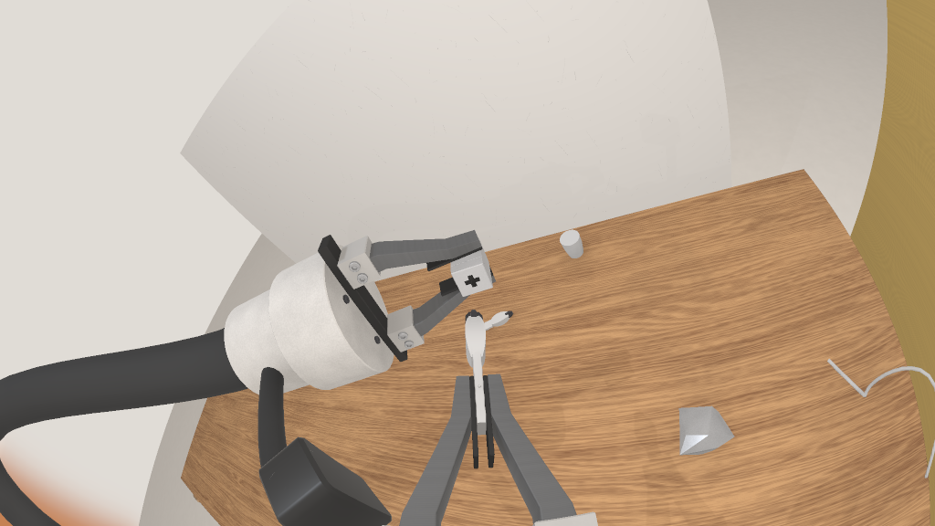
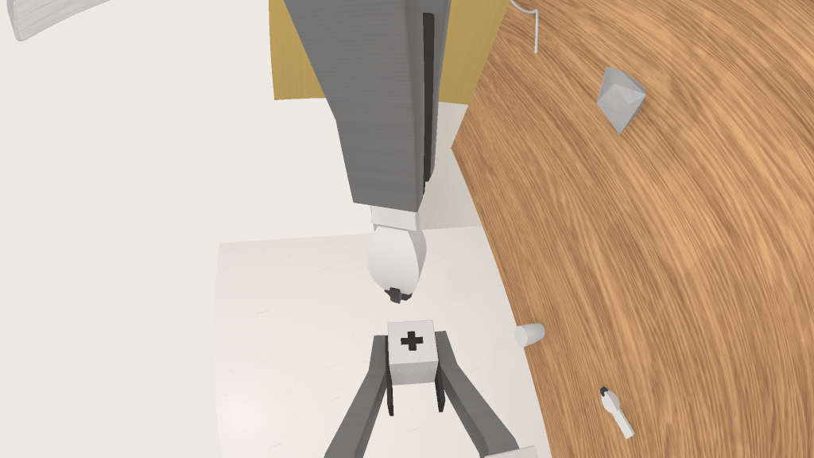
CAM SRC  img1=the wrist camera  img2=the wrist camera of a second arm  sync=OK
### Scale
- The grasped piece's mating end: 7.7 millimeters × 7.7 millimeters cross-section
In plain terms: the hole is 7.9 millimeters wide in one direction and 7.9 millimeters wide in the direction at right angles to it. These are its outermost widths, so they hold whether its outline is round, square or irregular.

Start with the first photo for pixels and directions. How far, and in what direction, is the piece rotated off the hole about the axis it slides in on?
19 degrees clockwise
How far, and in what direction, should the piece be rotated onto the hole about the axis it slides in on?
19 degrees counterclockwise
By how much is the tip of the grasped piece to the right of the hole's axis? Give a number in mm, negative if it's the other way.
-0.8
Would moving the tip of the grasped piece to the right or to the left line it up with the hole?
Right
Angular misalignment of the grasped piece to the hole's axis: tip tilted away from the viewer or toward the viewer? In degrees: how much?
0 degrees
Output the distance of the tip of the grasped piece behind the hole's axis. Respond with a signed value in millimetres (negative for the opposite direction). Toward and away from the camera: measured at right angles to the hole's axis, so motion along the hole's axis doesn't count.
-3.5
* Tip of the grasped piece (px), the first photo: (473, 313)
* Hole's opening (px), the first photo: (472, 281)
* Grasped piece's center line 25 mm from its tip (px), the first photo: (476, 356)
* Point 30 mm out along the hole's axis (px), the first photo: (476, 322)
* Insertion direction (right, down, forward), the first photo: [-0.04, -0.57, 0.82]
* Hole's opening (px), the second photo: (411, 340)
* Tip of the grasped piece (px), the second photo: (399, 297)
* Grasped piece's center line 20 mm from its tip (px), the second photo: (396, 248)
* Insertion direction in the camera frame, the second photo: [0.01, 0.75, 0.66]
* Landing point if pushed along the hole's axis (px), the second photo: (401, 340)
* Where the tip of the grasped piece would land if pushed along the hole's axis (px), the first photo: (470, 275)
